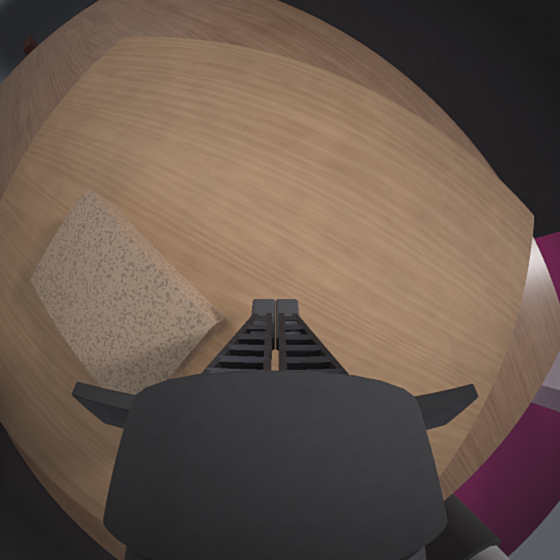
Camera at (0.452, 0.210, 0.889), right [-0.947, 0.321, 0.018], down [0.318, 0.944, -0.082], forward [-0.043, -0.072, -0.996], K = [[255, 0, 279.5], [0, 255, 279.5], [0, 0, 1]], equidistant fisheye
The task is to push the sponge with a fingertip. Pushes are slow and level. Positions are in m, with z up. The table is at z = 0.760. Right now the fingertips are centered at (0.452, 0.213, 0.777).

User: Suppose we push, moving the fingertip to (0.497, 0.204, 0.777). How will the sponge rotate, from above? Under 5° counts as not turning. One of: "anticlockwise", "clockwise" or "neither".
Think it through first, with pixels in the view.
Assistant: The push goes from (275, 305) to (179, 317).
In the view, it goes mostly left.
The center of mass is at (113, 299).
The push's line passes below the center of mass.
Pushing left, below the center of mass, turns it clockwise.
Answer: clockwise
